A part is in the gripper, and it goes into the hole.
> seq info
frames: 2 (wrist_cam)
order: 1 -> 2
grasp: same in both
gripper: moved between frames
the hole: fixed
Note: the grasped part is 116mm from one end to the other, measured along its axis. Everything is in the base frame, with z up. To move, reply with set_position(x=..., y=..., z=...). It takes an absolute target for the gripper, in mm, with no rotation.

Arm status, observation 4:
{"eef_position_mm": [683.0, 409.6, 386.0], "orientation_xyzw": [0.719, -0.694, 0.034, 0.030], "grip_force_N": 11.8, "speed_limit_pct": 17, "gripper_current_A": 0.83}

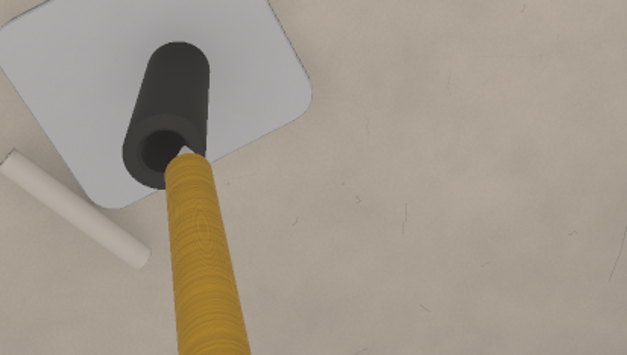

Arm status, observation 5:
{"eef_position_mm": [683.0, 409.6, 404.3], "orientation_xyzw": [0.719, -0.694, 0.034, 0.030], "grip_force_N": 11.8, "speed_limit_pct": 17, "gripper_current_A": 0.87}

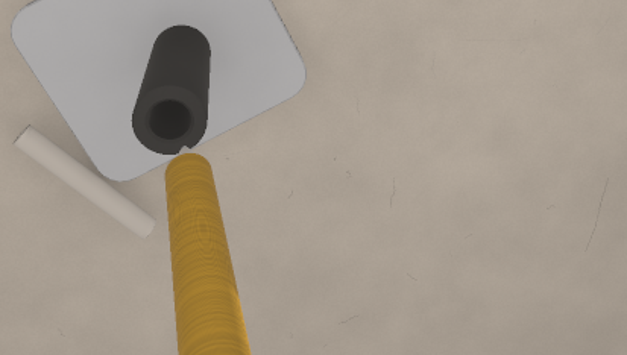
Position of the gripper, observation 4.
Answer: [683.0, 409.6, 386.0]
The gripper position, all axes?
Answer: [683.0, 409.6, 404.3]
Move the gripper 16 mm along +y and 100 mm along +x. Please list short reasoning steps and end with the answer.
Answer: Now at [683.0, 409.6, 404.3]
Move by [100.0, 16.0, 0.0]
x: 683.0 + 100.0 = 783.0
y: 409.6 + 16.0 = 425.6
z: 404.3 + 0.0 = 404.3
Final answer: set_position(x=783.0, y=425.6, z=404.3)
